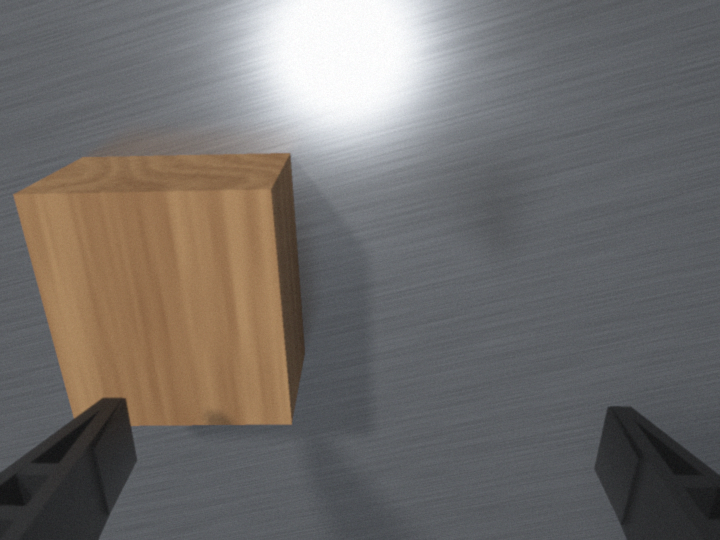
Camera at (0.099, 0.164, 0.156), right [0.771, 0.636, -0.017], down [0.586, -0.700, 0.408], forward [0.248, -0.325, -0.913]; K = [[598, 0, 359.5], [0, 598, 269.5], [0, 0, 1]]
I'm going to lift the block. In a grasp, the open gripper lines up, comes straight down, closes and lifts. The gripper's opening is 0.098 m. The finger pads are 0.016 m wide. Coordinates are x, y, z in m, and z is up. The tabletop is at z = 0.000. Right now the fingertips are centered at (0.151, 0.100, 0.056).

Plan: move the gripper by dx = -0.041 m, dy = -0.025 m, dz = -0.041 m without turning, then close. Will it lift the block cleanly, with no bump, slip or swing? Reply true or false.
true
